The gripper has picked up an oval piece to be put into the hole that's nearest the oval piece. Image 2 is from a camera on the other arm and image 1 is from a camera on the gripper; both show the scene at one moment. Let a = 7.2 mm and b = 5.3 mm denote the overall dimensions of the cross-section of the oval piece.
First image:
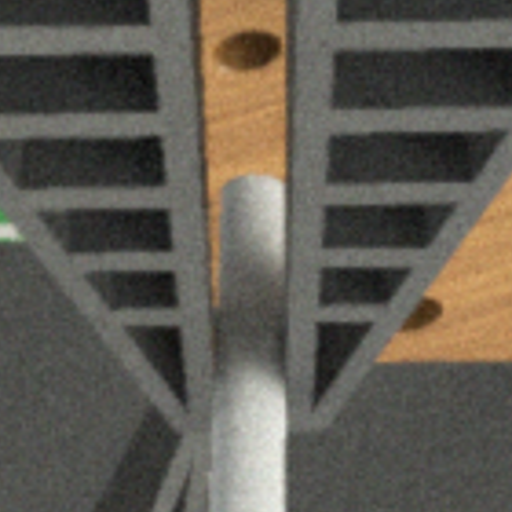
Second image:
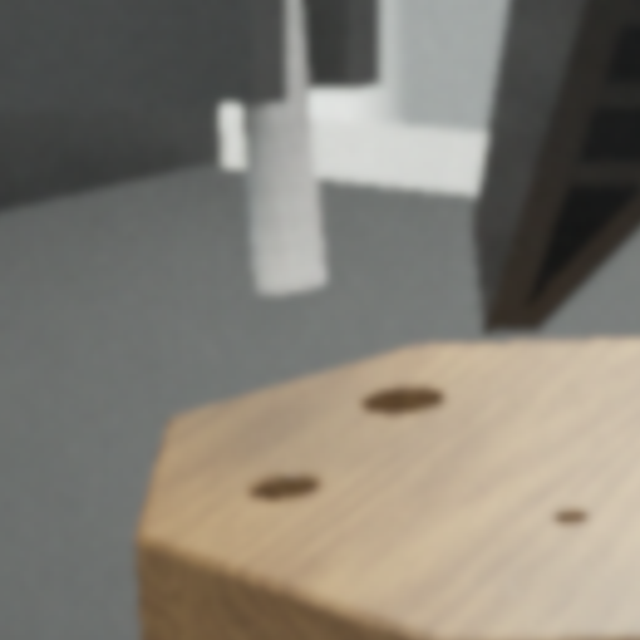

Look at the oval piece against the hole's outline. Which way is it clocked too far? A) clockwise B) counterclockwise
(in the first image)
A
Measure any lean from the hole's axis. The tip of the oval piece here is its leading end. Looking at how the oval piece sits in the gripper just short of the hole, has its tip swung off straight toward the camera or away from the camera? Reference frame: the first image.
Its tip has swung 3.0° away from the camera.
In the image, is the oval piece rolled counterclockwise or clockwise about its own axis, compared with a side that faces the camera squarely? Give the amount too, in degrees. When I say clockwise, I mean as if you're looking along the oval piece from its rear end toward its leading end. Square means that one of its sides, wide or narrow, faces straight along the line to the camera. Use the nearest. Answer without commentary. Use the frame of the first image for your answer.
1.2° counterclockwise
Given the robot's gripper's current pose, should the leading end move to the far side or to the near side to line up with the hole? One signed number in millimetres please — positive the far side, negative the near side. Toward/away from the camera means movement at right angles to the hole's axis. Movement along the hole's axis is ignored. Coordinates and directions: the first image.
-1.5
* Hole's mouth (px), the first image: [248, 53]
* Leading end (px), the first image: [253, 190]
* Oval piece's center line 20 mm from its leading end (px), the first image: [250, 330]
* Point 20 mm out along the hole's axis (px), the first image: [247, 182]
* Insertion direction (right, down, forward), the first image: [-0.01, -0.84, 0.55]
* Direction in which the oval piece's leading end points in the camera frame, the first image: [0.01, -0.81, 0.59]
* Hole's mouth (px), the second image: [283, 486]
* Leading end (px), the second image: [290, 284]
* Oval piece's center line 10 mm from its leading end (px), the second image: [281, 179]
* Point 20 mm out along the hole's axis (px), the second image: [275, 282]
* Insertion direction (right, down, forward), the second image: [0.05, 0.97, 0.23]
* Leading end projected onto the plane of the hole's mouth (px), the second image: [299, 488]
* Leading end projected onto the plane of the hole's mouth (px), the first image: [253, 62]
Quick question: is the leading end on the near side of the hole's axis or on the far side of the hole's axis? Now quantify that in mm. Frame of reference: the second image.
0.7 mm to the near side
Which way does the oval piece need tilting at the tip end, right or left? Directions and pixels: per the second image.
Left
